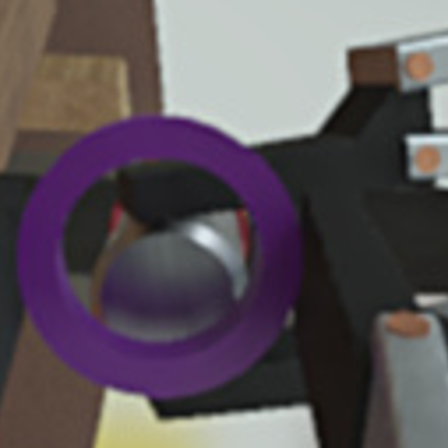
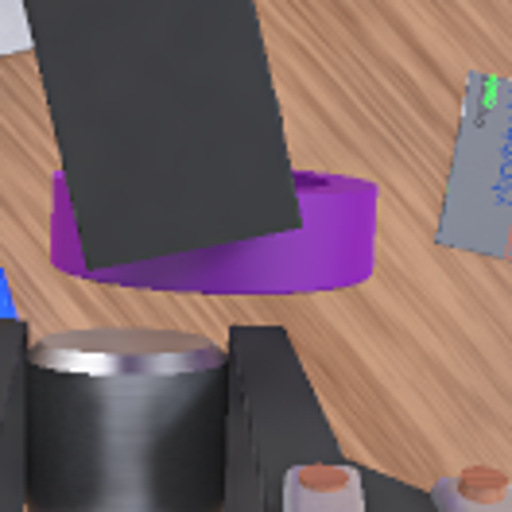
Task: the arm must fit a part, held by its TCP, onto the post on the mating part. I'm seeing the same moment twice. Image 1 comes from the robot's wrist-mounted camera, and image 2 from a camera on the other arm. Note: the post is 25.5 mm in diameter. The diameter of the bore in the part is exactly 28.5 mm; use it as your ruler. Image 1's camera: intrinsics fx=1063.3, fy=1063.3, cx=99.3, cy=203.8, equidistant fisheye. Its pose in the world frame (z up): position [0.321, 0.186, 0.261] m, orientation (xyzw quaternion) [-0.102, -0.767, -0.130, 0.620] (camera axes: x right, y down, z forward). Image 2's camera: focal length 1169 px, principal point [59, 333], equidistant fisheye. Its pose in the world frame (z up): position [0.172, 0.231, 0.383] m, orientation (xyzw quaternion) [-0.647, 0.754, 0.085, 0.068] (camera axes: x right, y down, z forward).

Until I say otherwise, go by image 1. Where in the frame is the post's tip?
[168, 300]
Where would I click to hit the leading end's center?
[158, 247]
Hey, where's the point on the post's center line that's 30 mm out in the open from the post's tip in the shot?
[158, 354]
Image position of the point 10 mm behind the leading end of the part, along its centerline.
[159, 259]
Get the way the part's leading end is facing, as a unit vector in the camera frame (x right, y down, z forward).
[0.03, -0.13, 0.99]
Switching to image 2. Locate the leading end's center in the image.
[211, 264]
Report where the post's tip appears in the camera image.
[127, 340]
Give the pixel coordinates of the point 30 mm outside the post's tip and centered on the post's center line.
[128, 97]
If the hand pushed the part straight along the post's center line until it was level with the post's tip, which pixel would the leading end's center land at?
[210, 341]
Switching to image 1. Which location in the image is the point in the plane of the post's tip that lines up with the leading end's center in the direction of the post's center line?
[161, 236]
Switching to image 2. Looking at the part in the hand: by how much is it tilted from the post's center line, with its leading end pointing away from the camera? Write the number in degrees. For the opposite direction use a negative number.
4
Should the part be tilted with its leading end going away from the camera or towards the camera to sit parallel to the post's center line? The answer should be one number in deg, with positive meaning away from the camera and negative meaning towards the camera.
-4
